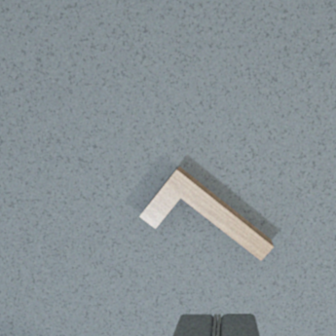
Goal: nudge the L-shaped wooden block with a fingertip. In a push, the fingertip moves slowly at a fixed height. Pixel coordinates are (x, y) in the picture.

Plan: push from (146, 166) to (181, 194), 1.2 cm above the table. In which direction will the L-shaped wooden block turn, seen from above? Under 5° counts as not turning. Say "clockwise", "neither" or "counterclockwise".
neither
